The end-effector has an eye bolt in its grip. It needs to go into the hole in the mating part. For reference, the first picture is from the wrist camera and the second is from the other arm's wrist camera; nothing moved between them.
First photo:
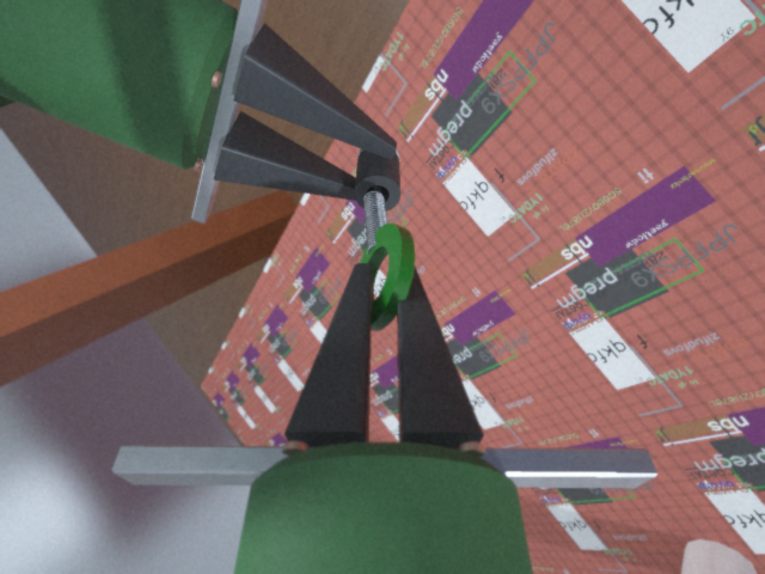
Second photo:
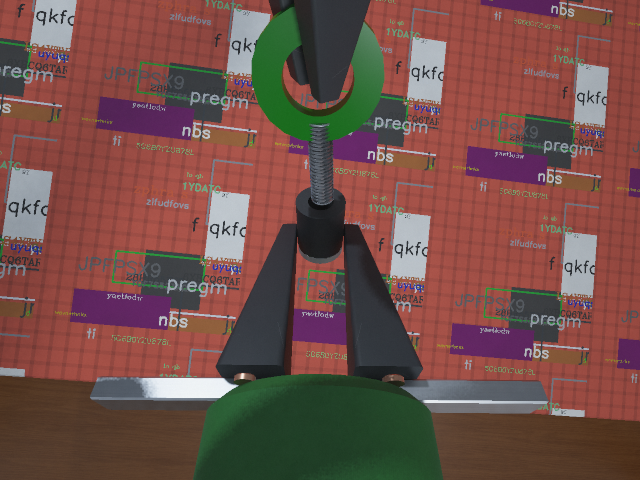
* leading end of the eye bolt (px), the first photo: (373, 198)
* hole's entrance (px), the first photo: (377, 195)
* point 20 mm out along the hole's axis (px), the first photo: (376, 229)
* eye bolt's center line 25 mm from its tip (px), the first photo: (377, 243)
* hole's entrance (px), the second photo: (320, 201)
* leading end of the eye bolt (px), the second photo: (322, 198)
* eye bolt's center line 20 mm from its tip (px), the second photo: (320, 147)
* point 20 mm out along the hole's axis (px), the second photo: (321, 153)
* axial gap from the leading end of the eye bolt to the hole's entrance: 2 mm
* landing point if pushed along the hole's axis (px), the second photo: (322, 204)
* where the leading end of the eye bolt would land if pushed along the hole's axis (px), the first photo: (373, 194)
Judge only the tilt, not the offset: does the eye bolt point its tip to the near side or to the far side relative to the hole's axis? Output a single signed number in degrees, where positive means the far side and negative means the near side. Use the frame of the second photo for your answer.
-4
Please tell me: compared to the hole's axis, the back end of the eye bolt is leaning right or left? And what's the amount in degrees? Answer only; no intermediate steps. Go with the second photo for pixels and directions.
2 deg left
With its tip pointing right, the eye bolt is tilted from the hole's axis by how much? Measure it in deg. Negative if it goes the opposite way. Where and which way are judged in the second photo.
2
